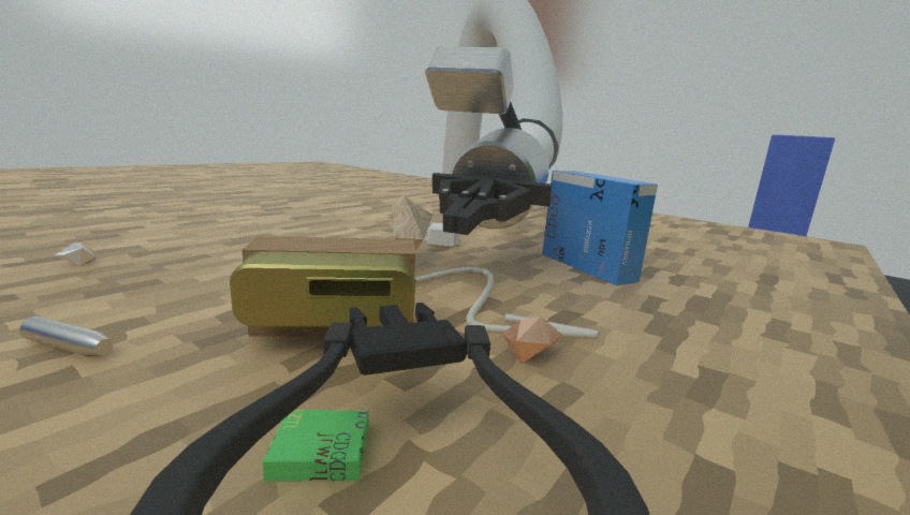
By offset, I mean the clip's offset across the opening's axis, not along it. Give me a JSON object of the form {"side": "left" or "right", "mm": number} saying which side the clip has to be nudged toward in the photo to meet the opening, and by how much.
{"side": "left", "mm": 18.2}
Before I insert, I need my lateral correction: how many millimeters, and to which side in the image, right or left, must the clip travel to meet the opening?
18.2 mm, left
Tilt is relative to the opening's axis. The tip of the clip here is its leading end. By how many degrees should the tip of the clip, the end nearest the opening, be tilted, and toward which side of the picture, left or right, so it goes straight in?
16° to the right
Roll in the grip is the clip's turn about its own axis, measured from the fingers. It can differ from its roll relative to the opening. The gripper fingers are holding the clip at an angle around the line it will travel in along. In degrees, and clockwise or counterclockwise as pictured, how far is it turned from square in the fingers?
2 degrees, clockwise
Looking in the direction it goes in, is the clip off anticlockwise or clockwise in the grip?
clockwise
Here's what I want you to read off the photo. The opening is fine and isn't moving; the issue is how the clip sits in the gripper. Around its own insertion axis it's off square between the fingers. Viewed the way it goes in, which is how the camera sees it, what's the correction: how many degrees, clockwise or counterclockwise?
2 degrees counterclockwise
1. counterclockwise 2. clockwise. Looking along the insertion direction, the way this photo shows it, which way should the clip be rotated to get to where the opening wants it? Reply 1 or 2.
1
